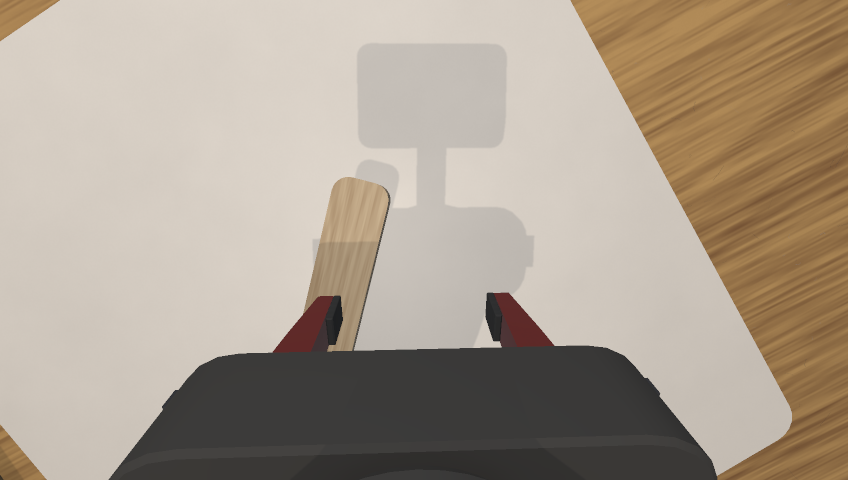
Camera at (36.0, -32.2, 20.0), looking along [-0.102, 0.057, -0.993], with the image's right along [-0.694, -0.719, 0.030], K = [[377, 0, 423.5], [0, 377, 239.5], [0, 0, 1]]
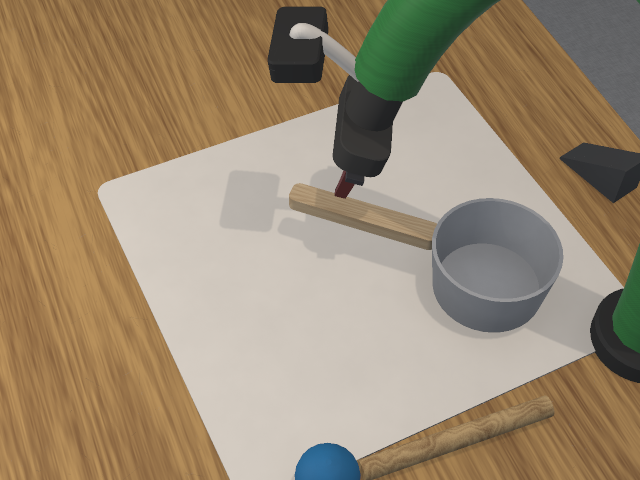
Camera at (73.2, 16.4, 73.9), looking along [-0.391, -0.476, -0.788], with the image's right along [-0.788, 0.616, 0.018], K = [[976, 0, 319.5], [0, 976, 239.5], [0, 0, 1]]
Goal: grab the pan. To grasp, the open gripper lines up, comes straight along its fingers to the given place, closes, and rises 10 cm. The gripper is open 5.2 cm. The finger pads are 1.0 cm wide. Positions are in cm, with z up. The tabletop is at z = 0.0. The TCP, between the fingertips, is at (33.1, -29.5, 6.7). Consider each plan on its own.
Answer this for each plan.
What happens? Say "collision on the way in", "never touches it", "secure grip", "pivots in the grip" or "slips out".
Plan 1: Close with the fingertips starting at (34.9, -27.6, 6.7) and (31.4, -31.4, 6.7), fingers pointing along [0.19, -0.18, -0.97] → never touches it
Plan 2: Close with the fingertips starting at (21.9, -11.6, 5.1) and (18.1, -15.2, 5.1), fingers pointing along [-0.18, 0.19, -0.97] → collision on the way in
